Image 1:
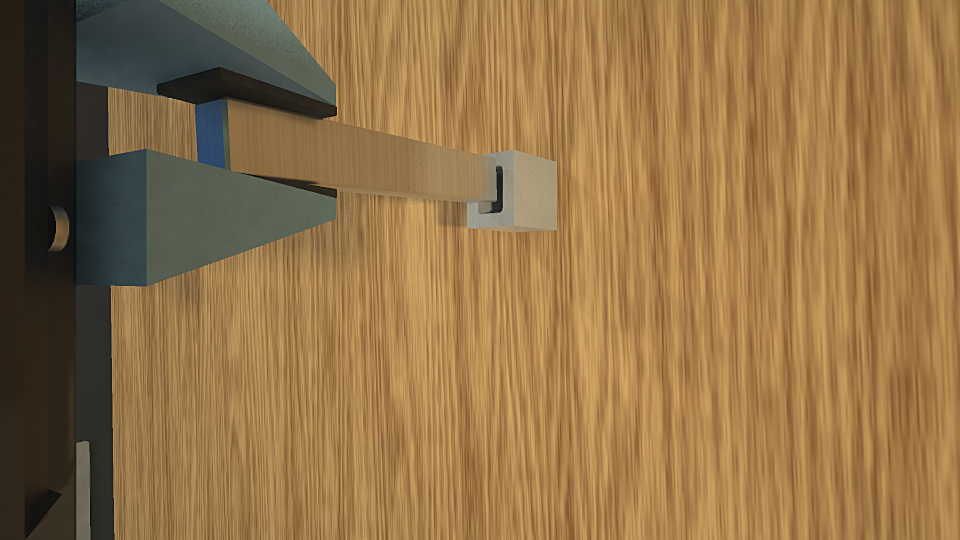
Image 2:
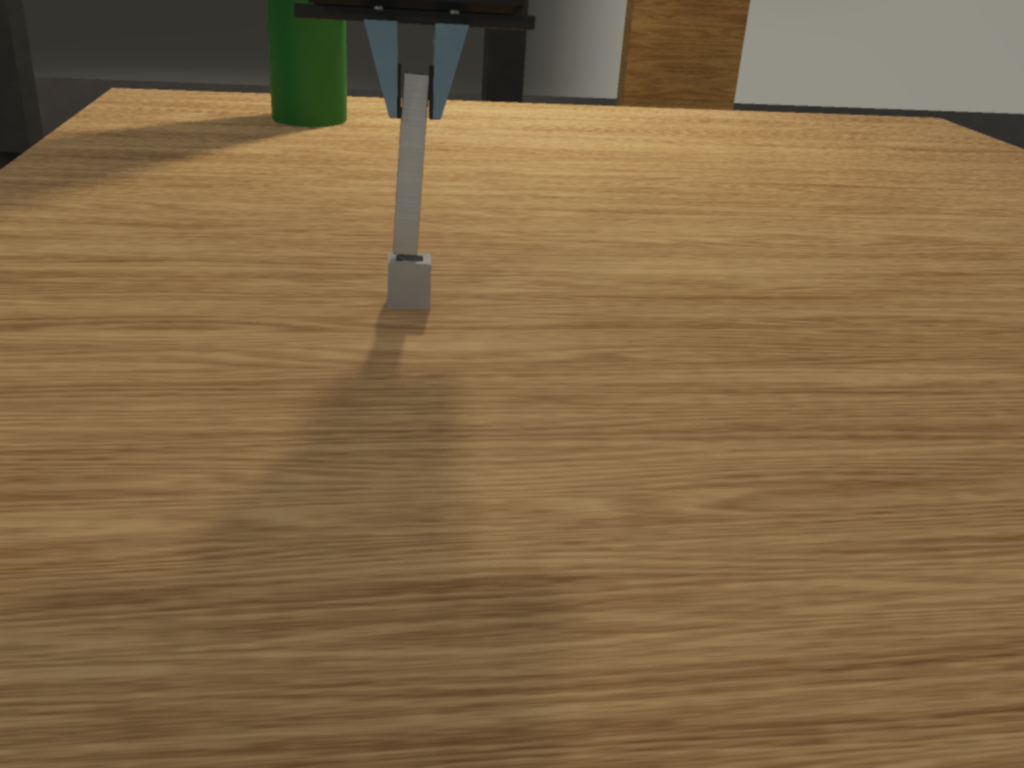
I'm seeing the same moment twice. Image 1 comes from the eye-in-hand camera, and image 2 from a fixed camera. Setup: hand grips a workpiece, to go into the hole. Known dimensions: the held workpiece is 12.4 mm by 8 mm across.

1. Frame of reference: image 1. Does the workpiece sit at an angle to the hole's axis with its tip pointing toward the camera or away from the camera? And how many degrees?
8 deg away
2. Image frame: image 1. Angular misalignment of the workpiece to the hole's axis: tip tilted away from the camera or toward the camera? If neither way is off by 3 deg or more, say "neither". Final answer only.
Away
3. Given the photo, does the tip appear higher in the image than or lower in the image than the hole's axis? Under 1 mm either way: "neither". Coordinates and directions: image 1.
Higher
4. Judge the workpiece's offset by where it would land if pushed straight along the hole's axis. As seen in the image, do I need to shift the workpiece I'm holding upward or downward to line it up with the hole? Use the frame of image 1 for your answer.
downward
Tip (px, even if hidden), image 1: (485,181)
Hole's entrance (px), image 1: (489,190)
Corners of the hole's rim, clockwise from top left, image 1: (477,169), (502,165), (502,212), (477,213)
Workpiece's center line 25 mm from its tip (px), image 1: (435,173)
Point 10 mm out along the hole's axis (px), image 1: (467,186)
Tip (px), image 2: (404,253)
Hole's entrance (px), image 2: (409,258)
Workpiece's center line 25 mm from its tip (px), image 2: (408,203)
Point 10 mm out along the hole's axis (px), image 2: (409,238)
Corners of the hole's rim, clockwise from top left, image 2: (396,254), (422,255), (422,261), (396,260)
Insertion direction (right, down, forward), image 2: [-0.06, 0.90, 0.44]
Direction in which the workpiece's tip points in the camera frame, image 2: [-0.10, 0.94, 0.31]
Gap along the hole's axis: 2.1 mm
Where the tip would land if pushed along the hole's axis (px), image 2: (404,257)
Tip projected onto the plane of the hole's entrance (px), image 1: (489,181)
